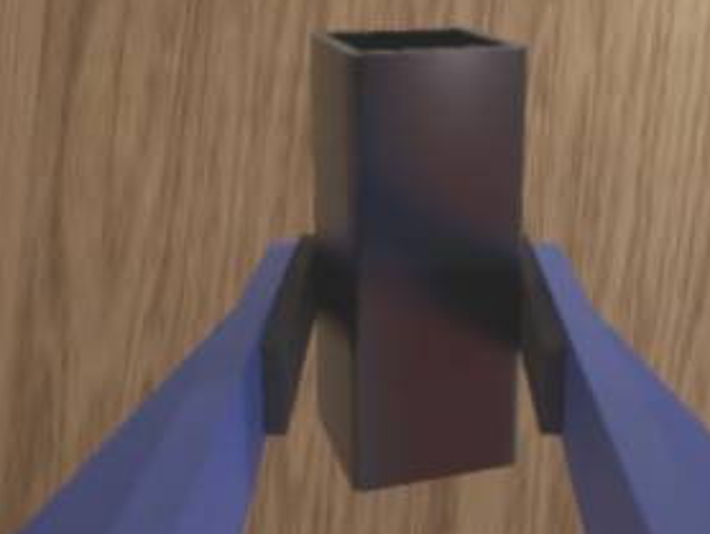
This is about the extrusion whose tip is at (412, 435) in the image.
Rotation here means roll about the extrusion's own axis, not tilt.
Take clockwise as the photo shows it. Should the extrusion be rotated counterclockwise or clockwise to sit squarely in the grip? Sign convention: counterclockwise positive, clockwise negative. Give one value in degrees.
-18
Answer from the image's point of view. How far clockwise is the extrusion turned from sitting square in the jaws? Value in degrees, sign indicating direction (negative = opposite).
-18
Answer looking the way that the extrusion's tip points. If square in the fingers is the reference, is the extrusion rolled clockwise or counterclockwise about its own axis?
counterclockwise
